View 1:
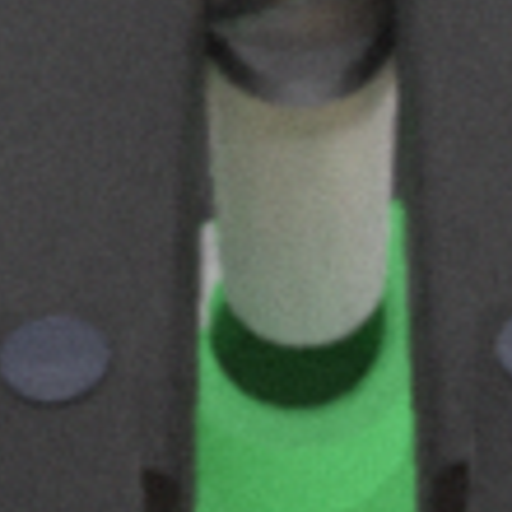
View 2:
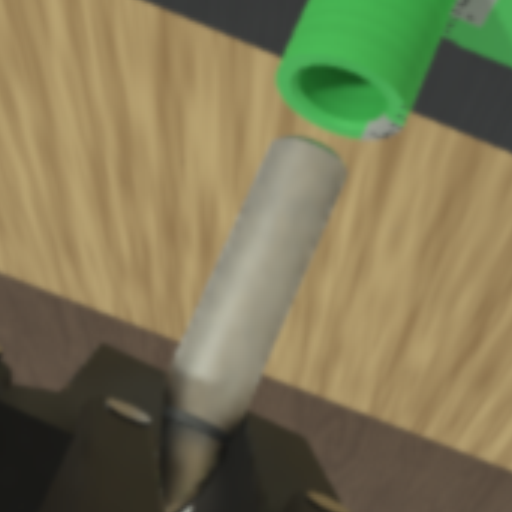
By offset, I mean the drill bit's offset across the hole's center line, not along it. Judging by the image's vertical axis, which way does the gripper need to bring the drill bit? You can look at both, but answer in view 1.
Down

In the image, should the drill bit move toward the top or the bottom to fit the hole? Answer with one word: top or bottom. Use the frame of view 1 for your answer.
bottom

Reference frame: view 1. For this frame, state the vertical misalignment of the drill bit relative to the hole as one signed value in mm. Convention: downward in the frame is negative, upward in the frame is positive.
+0.8 mm

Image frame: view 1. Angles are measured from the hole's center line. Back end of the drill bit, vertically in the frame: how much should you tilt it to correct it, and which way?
5°, down

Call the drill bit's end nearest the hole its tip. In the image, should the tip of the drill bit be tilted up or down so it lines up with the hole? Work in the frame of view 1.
up

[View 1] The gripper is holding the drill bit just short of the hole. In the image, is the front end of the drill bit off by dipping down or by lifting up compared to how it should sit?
down
